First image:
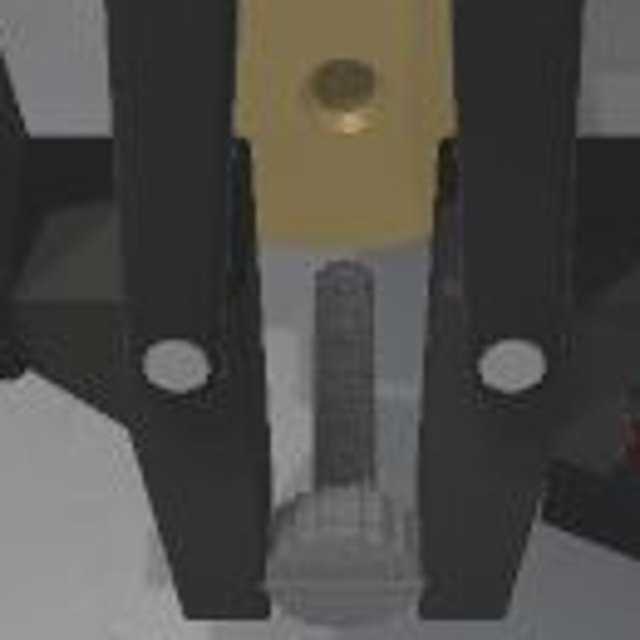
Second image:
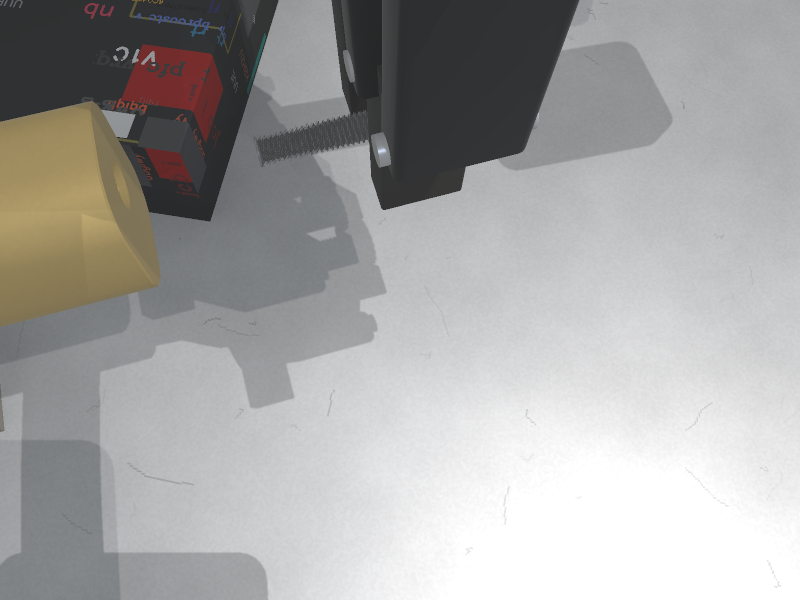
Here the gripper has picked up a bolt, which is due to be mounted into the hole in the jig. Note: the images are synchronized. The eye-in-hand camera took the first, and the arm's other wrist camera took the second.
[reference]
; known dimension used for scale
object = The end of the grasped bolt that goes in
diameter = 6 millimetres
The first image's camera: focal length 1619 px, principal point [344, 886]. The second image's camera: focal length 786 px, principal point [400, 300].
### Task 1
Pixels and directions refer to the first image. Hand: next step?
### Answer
It's lined up and straight, so guide it straight in.

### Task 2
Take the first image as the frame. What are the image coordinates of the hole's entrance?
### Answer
[344, 96]

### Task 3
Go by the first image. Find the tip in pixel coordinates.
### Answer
[344, 280]

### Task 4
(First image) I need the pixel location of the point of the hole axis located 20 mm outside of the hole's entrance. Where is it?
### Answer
[344, 242]

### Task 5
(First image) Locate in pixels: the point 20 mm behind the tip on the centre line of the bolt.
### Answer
[344, 445]

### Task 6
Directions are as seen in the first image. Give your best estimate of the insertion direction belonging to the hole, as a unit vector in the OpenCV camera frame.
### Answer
[0.00, -0.92, 0.40]

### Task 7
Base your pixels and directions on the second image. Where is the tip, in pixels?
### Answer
[257, 152]

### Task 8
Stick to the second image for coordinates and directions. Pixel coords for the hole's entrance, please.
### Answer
[121, 184]

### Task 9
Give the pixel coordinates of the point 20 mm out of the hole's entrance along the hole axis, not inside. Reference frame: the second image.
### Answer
[231, 158]

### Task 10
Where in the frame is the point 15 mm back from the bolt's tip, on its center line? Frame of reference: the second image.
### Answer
[336, 133]

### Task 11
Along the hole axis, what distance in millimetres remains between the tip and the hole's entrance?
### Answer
25 mm

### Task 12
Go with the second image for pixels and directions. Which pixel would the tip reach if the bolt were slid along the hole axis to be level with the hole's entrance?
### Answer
[121, 185]

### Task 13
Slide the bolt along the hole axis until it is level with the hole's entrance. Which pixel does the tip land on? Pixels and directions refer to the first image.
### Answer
[344, 97]

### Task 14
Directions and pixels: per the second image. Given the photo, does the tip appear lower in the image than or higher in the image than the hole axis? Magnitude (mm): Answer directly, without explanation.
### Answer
0 mm
